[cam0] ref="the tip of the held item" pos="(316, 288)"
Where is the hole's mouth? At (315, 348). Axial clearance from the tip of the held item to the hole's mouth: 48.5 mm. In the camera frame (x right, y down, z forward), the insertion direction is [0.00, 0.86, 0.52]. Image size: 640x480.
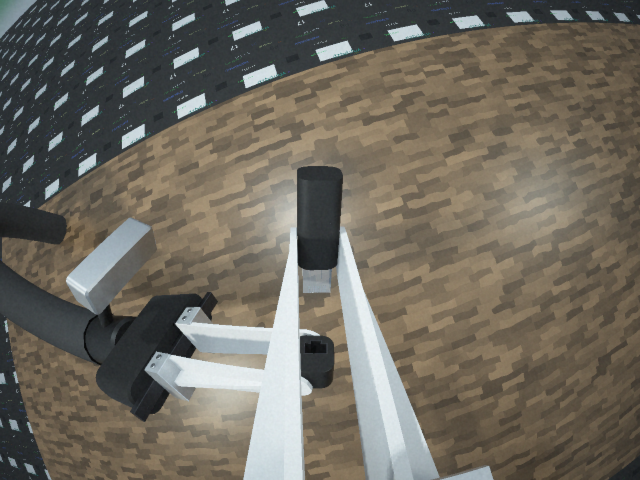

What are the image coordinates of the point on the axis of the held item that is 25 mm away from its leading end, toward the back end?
(317, 239)
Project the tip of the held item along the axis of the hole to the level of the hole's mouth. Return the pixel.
(315, 355)
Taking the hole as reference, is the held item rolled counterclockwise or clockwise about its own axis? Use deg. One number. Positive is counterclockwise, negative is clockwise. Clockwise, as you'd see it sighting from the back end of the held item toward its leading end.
5
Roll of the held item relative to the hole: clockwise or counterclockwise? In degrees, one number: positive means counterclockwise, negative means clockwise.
5
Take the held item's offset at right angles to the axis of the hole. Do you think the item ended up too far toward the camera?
Yes
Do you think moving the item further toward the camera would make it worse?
Yes
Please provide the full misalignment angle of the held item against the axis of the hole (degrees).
1°
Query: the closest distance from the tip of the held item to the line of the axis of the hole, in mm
5 mm
